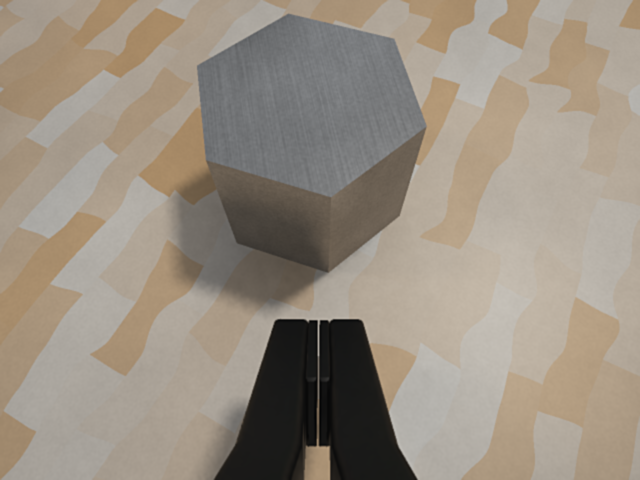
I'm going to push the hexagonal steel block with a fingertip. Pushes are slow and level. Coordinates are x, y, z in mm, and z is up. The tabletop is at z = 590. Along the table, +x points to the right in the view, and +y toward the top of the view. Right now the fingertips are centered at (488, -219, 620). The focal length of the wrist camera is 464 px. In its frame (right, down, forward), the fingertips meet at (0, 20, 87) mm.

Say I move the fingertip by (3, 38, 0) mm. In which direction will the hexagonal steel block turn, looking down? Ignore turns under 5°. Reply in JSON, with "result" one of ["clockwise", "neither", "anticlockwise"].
{"result": "anticlockwise"}

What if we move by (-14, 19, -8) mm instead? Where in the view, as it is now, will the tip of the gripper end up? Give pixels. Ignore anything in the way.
(256, 271)
